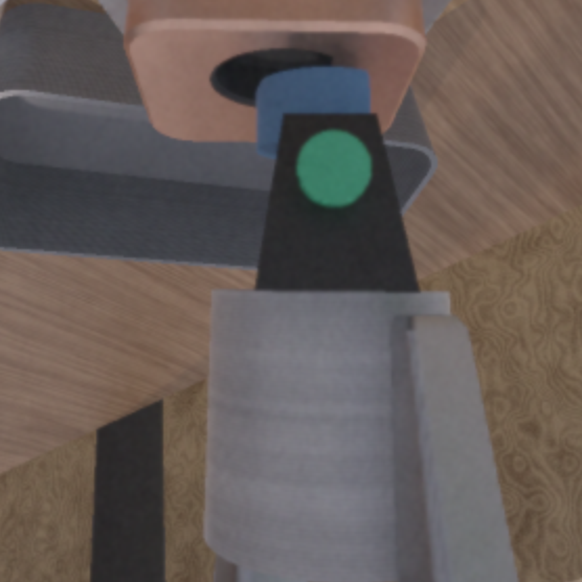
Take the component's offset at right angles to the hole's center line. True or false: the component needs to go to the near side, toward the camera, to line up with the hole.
False
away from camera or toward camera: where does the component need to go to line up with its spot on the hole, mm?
away from camera, 2 mm
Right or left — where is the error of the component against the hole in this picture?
Right
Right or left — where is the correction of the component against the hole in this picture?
Left
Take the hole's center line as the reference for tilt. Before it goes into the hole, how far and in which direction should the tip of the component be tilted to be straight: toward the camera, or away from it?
9° away from the camera
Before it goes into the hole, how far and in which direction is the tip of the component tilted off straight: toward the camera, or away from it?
9° toward the camera
